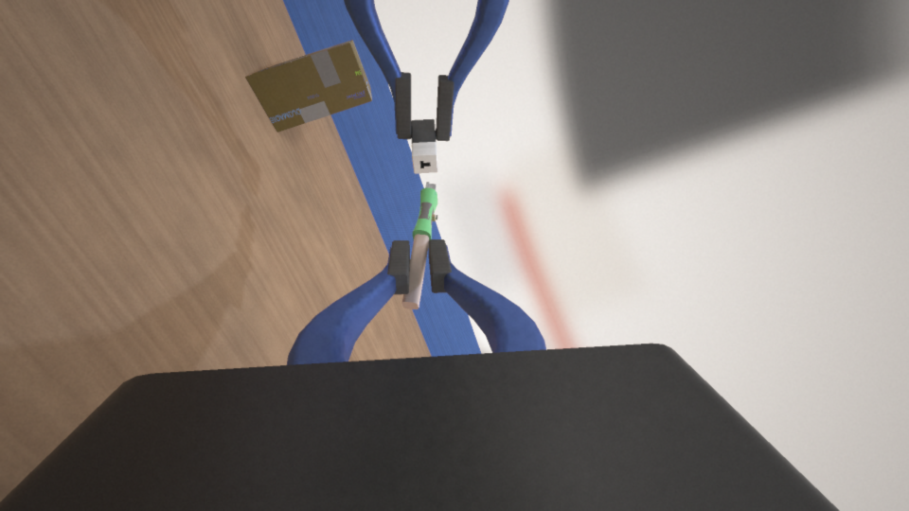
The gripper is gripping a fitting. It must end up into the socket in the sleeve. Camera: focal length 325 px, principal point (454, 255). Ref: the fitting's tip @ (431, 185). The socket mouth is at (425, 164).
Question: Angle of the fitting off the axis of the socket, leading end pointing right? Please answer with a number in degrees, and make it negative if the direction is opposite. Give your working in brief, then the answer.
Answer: Leading end at (431, 185)
50 mm back along its center line: (415, 273)
If it were straight, that would be at (436, 273)
The difference has a component of 20.7 px left
At about 2.41 px/mm, that's 20.7 / 2.41 = 8.6 mm
Its rear end leans asin(8.6 / 50) = 10° that way, so its leading end points right
So: 10
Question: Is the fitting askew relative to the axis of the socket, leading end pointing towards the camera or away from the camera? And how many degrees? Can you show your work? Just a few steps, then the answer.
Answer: If it were straight, the fitting would be seen about 46° from end-on
It's seen about 47° from end-on
Its rear end leans 47 - 46 = 1° away from the camera, so its leading end points towards the camera
So: 1° towards
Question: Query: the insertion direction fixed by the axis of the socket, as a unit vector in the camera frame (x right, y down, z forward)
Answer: [-0.08, -0.85, 0.52]
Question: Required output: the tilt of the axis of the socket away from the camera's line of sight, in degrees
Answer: 43
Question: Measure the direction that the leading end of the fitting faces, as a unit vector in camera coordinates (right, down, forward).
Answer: [0.09, -0.85, 0.52]
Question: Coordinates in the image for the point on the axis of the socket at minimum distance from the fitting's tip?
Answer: (426, 185)
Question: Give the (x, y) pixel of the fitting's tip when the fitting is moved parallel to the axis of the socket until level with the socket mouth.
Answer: (430, 164)
